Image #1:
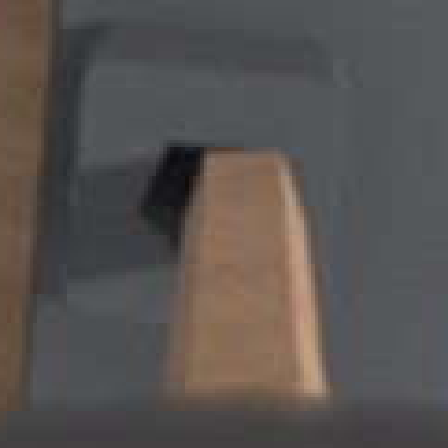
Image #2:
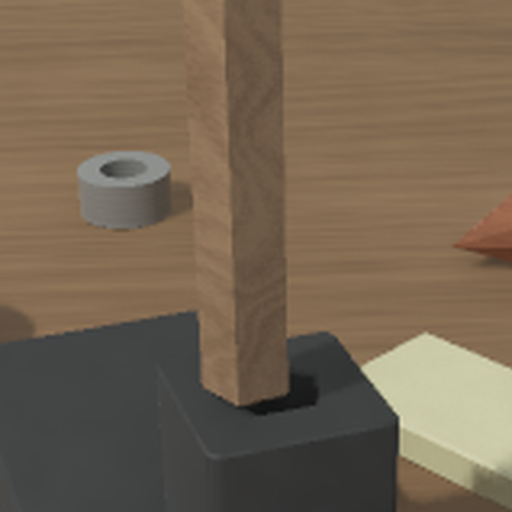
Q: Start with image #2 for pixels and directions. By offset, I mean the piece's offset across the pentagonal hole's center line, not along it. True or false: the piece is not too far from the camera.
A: True
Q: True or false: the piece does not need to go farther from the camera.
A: False
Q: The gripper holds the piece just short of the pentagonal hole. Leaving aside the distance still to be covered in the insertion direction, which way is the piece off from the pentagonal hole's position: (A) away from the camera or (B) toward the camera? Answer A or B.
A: B
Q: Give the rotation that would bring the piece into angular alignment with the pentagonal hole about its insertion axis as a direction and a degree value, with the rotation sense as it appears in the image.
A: clockwise 6 deg
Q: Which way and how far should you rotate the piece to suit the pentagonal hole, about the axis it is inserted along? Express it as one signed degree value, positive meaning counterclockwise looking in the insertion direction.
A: -6°
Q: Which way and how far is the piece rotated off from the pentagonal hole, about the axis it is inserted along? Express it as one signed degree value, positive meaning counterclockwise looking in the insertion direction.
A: +6°
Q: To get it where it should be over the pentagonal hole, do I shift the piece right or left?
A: right
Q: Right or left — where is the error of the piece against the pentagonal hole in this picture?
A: Left
